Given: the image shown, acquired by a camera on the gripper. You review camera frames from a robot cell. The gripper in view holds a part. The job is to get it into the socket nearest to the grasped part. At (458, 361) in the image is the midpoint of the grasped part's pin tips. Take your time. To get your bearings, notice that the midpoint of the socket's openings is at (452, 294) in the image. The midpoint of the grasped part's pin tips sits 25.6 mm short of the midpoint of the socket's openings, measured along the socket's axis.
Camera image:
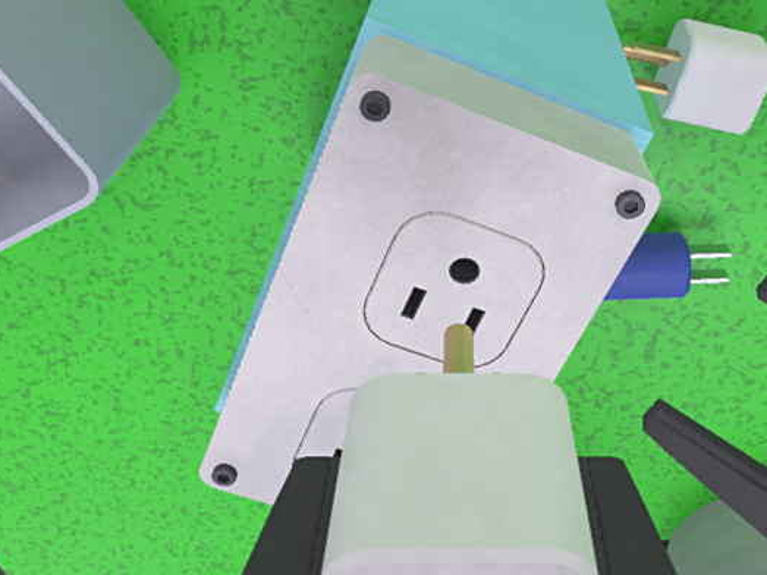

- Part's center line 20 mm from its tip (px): (458, 455)
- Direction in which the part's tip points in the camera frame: [0.00, -0.42, 0.91]
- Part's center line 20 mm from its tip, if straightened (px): (458, 454)
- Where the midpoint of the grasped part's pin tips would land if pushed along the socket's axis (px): (458, 274)
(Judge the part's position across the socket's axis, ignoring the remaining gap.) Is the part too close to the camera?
Yes.
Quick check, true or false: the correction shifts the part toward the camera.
False
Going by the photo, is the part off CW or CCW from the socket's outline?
It's off 23° CCW.
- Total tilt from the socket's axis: 0 degrees
